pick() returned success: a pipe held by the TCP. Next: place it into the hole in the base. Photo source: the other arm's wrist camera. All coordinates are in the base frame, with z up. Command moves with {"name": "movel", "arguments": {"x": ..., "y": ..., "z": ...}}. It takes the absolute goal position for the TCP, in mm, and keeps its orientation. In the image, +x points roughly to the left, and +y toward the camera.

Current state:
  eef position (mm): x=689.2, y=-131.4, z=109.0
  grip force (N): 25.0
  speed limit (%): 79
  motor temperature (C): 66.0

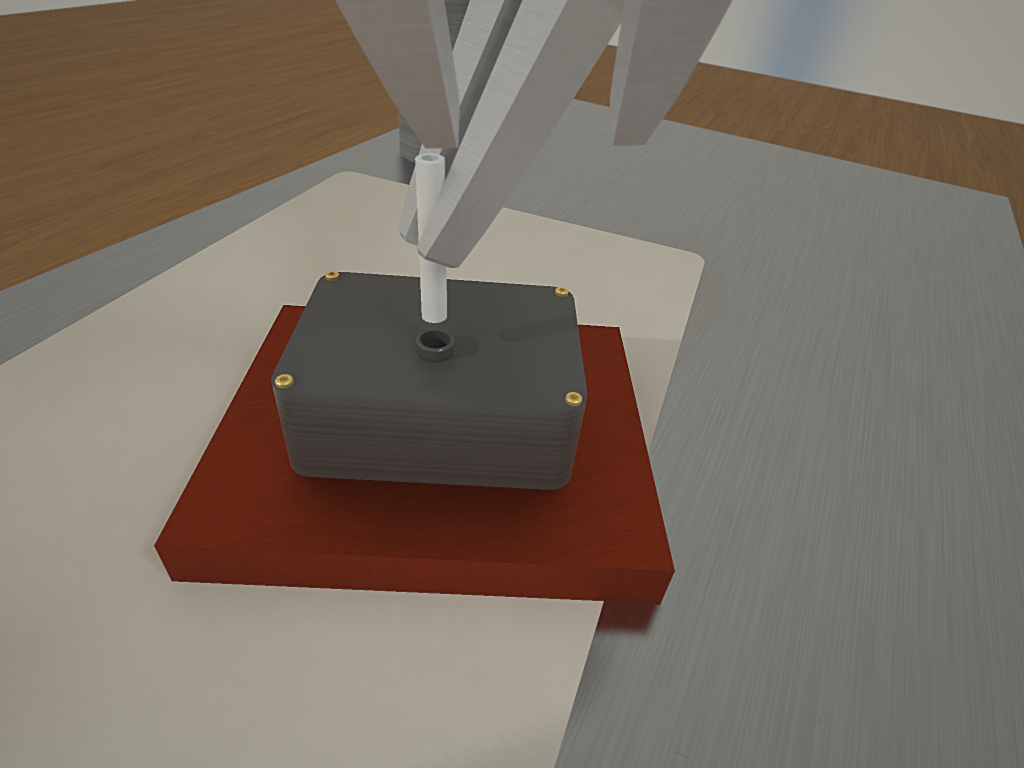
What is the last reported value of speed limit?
79%
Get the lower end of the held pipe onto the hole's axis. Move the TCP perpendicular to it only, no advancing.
{"name": "movel", "arguments": {"x": 689.0, "y": -131.5, "z": 109.0}}
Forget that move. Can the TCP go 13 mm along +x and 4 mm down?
{"name": "movel", "arguments": {"x": 702.2, "y": -131.4, "z": 105.0}}
